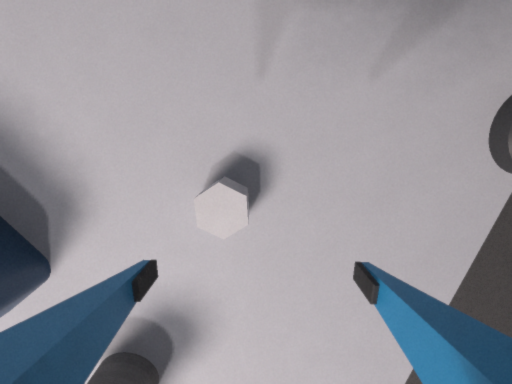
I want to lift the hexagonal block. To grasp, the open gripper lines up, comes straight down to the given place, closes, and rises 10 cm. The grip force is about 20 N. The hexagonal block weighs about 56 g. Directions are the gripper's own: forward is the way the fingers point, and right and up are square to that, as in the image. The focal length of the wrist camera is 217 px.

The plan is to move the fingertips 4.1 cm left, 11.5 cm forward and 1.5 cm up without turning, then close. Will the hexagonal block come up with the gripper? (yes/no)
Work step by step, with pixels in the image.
Open fingertips: (167, 182) and (256, 183)
Their height above the table: 2.0 cm
Way in: clear.
The fingers overlap it by 1.4 cm from their tips.
They only catch its edge, so the first finger pushes it aside.
Answer: no
